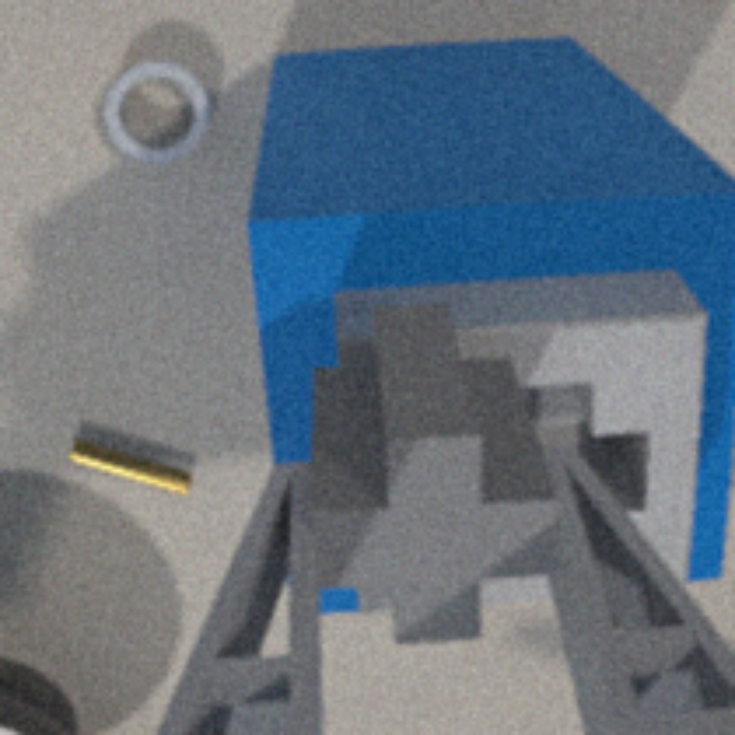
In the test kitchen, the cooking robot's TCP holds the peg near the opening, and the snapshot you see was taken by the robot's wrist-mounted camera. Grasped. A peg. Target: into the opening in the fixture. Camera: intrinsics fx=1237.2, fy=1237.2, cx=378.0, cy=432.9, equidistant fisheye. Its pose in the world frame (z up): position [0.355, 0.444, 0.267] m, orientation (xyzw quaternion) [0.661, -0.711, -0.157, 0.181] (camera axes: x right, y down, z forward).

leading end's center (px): (413, 395)
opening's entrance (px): (546, 479)
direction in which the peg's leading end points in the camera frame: [-0.04, -0.46, 0.89]
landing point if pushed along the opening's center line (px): (413, 395)

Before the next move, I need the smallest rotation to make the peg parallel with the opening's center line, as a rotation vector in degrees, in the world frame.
[0, 0, 0]

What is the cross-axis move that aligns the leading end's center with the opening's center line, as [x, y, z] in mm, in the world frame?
[-13.1, -16.1, 0.0]

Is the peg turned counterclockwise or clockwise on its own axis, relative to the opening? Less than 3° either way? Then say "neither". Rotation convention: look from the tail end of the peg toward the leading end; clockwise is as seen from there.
neither

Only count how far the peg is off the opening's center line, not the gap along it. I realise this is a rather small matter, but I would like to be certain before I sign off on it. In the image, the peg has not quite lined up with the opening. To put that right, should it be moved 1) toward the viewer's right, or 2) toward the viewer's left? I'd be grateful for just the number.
1

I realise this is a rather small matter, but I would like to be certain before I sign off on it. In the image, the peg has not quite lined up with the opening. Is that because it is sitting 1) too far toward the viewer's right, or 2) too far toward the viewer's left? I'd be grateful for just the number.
2

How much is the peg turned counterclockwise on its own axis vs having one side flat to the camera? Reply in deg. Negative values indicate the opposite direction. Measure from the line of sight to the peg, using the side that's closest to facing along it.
-6

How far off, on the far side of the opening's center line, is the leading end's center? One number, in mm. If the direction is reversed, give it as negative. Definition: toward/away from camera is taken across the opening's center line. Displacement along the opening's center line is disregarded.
-16.1

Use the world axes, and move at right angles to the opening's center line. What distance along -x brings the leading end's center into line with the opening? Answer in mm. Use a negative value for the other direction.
+13.1

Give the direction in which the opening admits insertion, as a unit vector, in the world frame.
[0.00, 0.00, -1.00]

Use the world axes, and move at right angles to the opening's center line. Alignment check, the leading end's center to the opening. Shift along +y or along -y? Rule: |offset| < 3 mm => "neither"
-y
